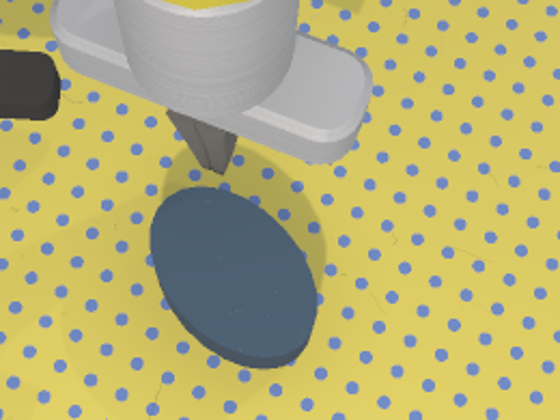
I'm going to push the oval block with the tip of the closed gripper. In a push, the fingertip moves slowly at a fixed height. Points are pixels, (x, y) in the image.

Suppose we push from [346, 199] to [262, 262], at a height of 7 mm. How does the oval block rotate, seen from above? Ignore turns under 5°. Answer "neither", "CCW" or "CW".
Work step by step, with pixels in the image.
In the image, it goes mostly left.
The center of mass is at [233, 278]. Projected to the push's height, it's at [233, 283].
The push's line passes through the center of mass.
Pushing left, through the center of mass, slides it with almost no turn.
Answer: neither
